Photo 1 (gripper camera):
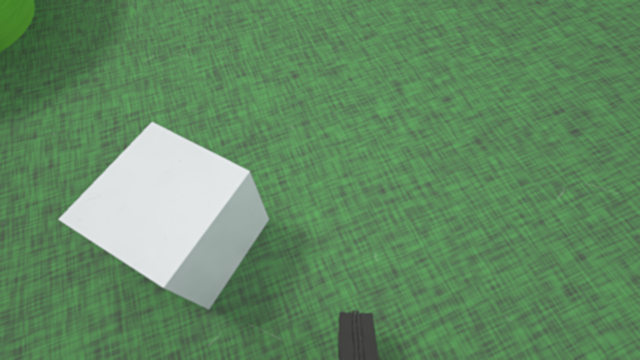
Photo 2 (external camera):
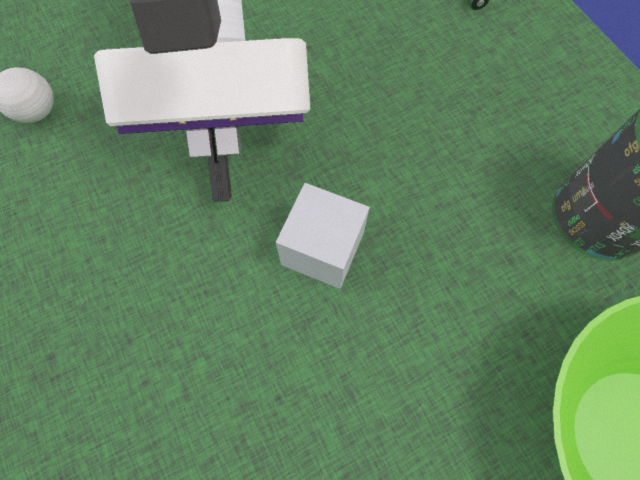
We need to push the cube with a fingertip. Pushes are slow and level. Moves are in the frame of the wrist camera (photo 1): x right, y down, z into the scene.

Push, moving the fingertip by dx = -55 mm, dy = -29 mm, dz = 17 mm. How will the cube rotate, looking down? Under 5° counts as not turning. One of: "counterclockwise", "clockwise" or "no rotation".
no rotation

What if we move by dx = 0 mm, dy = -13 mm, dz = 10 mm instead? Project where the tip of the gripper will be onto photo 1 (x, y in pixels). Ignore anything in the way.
[352, 281]

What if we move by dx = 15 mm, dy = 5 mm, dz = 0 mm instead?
[393, 337]

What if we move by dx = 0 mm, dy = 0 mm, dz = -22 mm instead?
[361, 353]

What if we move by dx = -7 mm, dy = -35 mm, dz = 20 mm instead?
[333, 224]
